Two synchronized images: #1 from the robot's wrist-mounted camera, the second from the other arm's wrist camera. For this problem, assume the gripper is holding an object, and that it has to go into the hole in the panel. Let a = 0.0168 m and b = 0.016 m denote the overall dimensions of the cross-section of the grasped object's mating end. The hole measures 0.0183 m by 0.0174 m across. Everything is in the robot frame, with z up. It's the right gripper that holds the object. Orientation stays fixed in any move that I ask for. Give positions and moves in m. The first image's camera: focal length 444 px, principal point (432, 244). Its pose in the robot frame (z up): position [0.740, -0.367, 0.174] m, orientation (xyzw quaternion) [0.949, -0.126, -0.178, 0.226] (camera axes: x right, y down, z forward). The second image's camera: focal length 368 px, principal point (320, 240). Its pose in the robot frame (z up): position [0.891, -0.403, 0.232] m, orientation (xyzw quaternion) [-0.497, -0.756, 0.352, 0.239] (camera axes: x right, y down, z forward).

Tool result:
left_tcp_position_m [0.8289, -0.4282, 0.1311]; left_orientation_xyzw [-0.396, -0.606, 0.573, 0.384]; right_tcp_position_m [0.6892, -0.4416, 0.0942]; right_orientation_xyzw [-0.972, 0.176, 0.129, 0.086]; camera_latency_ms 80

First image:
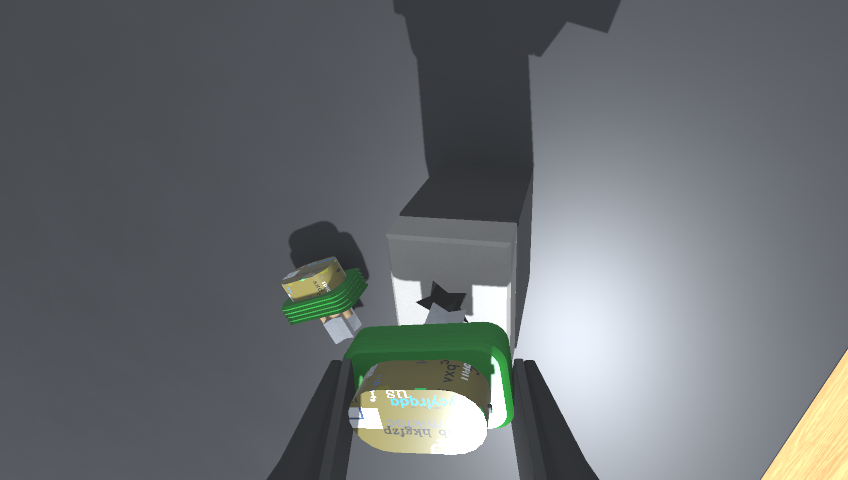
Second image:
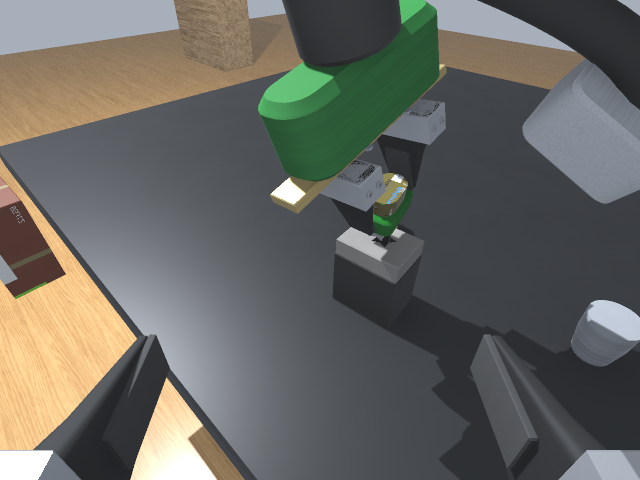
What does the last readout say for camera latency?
80 ms

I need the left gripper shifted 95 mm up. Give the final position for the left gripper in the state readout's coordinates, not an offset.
[0.8289, -0.4282, 0.2261]

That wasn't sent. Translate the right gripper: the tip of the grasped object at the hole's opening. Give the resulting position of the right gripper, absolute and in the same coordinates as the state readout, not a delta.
[0.6881, -0.4379, 0.0890]
